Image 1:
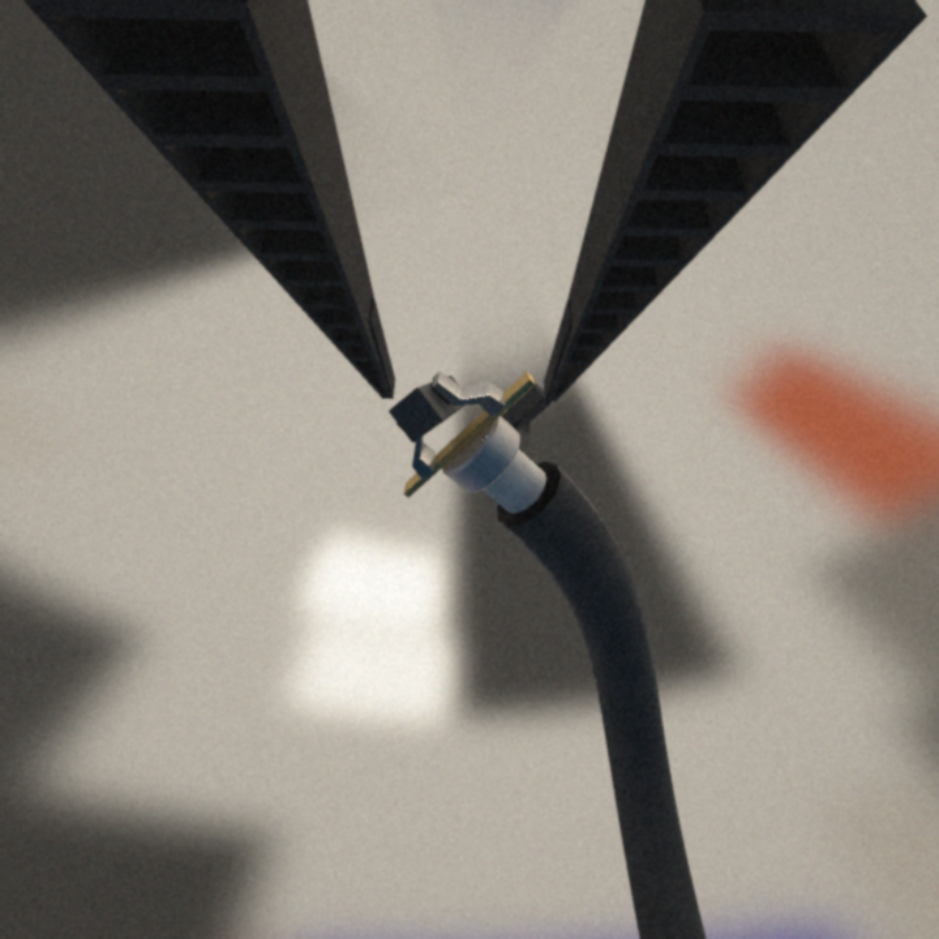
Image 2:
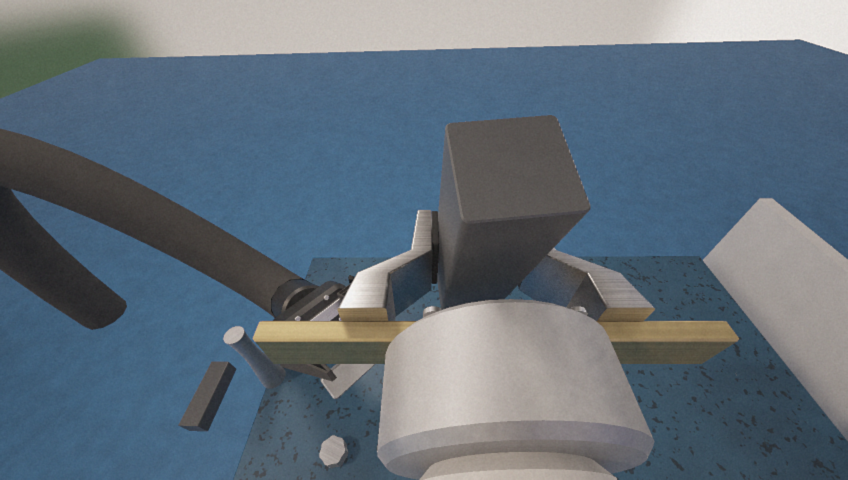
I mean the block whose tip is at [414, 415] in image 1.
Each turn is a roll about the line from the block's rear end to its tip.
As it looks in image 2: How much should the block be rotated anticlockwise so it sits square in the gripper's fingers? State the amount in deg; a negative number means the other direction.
-6.0

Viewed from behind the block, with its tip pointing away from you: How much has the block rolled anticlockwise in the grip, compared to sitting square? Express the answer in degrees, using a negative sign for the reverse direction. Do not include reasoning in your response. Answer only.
6.0

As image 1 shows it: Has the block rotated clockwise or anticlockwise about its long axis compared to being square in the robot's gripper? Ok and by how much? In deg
6.0 degrees clockwise
